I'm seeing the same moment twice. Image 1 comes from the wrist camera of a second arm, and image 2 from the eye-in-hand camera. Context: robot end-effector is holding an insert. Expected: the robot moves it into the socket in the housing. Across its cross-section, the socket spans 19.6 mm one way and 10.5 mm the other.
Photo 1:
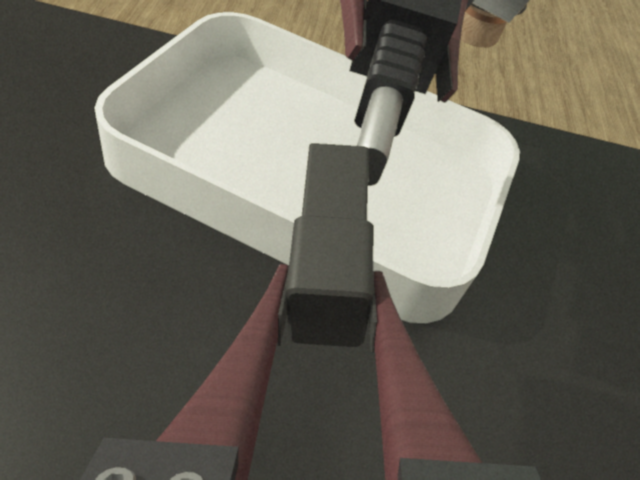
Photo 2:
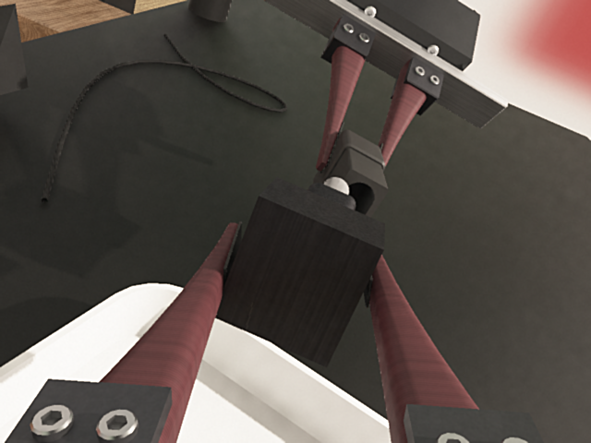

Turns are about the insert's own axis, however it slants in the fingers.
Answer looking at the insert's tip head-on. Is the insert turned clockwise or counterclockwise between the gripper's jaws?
Counterclockwise

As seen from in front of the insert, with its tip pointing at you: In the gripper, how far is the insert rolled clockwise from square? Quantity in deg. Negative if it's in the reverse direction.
-18
